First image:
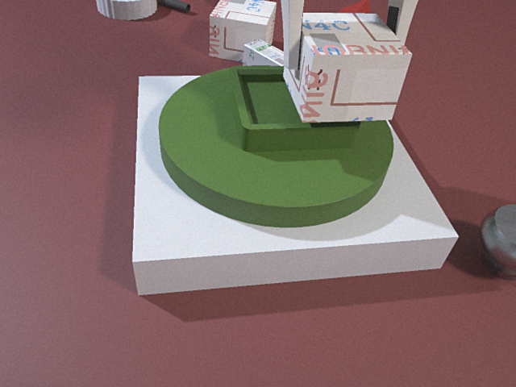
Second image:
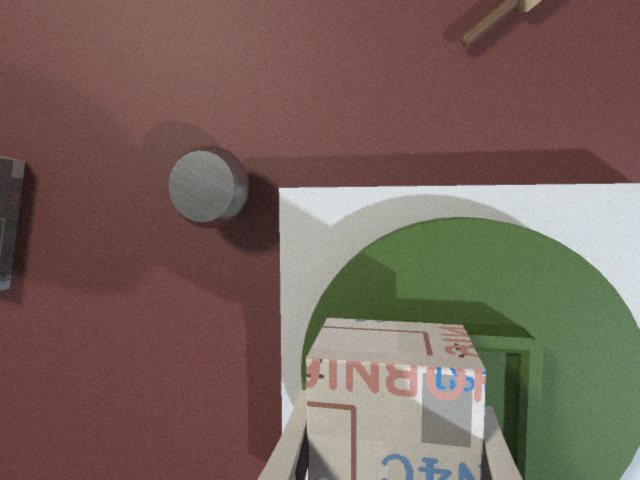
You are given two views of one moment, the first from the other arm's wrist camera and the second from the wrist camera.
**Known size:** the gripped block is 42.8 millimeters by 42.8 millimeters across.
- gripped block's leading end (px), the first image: (334, 97)
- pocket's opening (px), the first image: (291, 94)
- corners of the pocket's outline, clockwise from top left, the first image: (240, 71), (323, 70), (347, 119), (253, 121)
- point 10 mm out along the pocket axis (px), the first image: (294, 76)
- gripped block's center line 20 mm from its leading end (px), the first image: (342, 59)
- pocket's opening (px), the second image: (446, 418)
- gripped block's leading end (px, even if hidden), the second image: (392, 383)
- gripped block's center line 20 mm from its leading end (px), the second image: (391, 417)
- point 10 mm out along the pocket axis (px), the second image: (450, 434)
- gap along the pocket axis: 5.8 mm
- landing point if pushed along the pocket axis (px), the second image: (392, 376)
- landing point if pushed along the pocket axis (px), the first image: (332, 107)
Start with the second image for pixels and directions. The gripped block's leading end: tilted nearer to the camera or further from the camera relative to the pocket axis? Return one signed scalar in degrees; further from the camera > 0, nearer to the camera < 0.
-2
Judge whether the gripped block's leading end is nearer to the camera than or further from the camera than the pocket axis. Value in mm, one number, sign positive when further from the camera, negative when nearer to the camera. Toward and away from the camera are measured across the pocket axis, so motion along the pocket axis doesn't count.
-15.4
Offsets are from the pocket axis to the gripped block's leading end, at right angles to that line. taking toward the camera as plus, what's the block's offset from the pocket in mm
+15.4 mm
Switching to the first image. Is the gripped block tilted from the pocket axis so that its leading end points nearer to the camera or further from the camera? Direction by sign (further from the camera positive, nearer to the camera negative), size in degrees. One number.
-2
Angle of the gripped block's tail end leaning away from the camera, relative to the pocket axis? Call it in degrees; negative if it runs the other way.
+2
